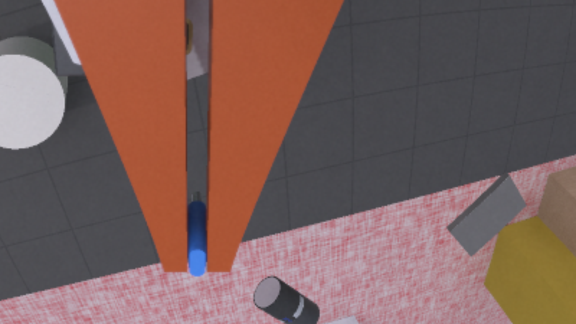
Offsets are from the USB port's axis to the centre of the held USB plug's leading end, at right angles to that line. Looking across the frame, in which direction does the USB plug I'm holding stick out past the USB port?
To the right.
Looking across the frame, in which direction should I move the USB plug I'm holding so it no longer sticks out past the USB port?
To the left.
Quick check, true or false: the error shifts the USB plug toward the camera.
False
